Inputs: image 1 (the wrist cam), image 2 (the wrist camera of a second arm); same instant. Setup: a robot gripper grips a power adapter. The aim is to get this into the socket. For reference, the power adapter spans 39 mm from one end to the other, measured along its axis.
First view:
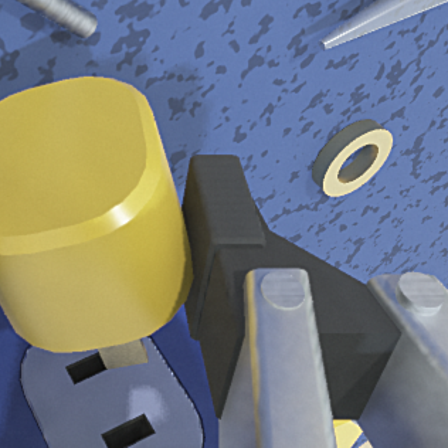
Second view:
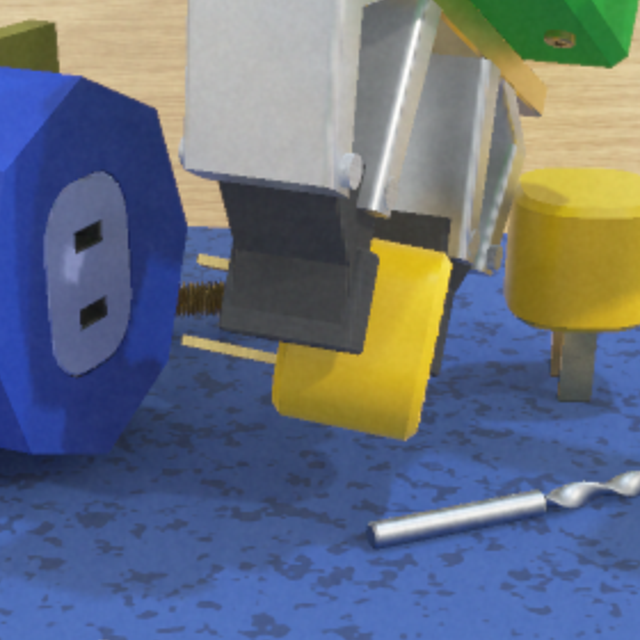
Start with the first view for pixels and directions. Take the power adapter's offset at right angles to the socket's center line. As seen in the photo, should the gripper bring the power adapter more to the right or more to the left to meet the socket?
It should bring it more to the left.
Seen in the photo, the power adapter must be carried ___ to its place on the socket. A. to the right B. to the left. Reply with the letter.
B
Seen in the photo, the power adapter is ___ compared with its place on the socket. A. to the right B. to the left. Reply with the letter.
A
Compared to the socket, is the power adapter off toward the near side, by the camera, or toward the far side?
Toward the far side, 1.6 mm.
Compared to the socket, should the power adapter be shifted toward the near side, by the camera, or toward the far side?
Toward the near side, 1.6 mm.
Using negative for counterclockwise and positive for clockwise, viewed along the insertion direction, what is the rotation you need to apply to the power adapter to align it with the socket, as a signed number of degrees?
-24.8°
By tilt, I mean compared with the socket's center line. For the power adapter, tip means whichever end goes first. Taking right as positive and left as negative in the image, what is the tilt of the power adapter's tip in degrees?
17.8°
